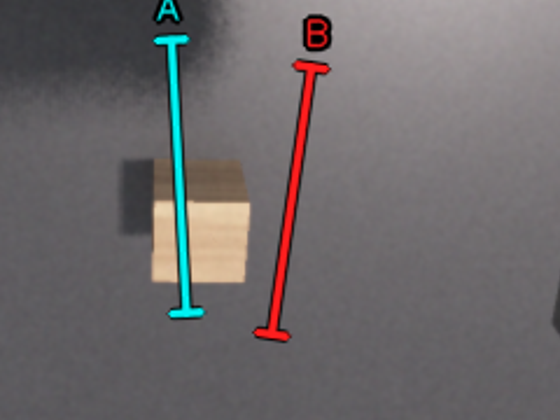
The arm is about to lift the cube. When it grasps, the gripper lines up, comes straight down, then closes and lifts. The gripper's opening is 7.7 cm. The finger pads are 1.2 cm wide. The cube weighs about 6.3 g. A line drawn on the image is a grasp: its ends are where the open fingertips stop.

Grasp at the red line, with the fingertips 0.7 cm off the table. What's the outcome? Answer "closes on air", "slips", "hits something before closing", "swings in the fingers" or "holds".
closes on air
